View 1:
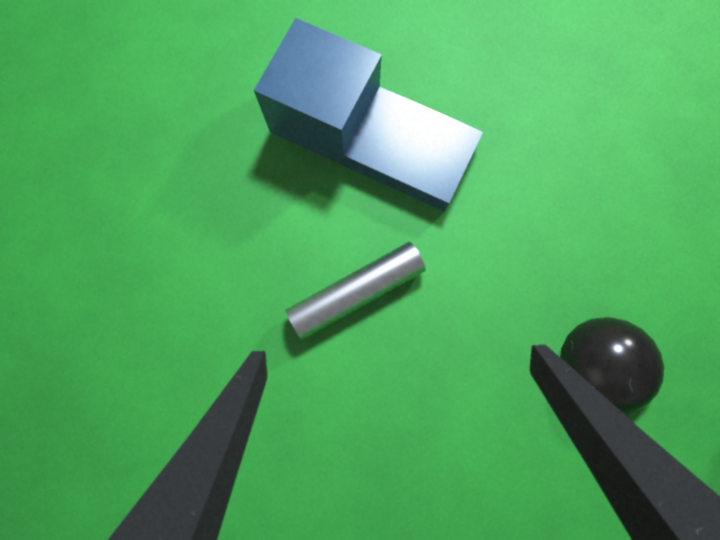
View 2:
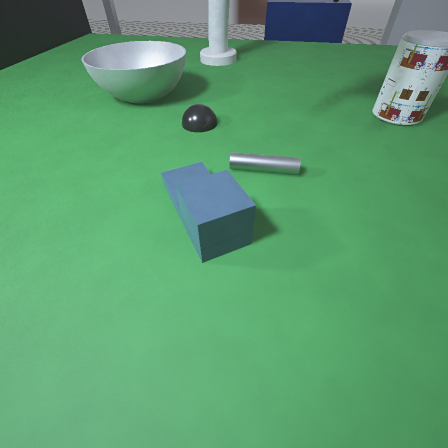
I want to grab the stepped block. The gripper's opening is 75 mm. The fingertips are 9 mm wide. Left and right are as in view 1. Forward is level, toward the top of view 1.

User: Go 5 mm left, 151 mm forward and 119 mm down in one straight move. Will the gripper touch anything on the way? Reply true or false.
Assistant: true
